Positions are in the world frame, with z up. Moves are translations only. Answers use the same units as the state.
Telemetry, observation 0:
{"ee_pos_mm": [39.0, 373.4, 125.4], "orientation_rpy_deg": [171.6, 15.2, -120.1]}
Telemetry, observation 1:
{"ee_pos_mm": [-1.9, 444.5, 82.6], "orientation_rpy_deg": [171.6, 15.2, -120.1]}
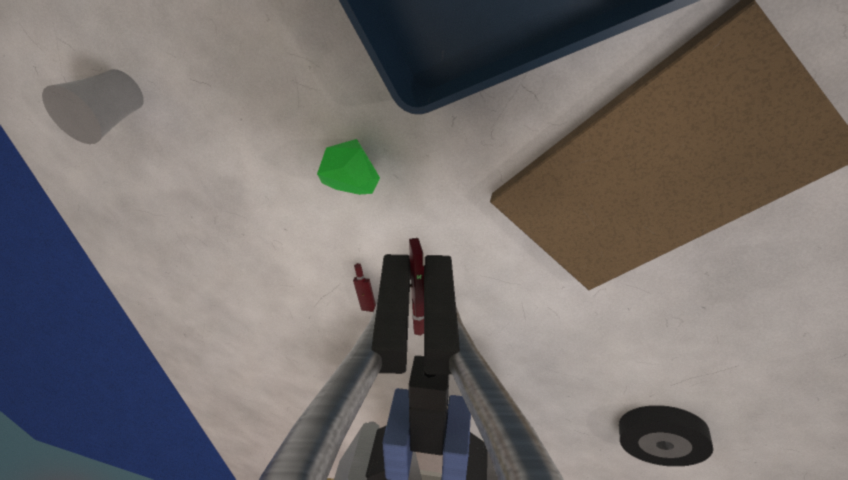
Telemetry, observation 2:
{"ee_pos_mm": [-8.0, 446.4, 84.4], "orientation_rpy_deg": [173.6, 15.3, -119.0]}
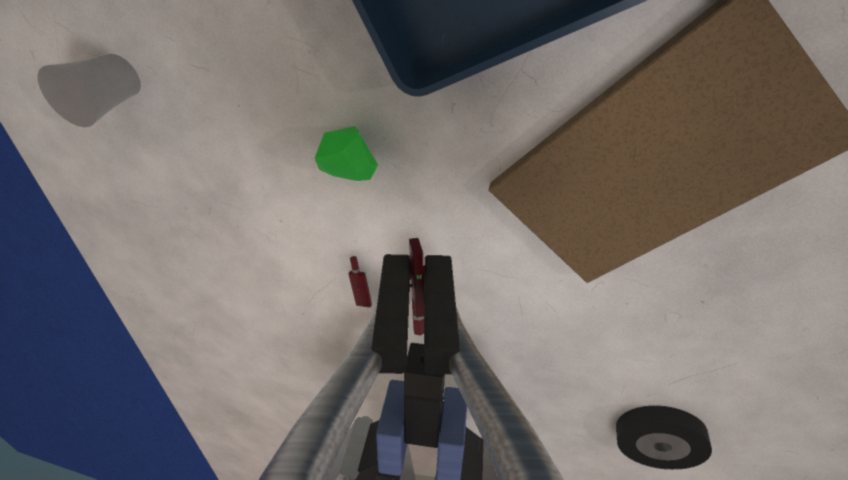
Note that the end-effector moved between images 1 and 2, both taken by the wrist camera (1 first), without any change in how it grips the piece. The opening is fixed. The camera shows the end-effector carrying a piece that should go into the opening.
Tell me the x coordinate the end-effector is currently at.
-8.0 mm
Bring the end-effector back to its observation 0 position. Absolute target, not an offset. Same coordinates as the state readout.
[39.0, 373.4, 125.4]
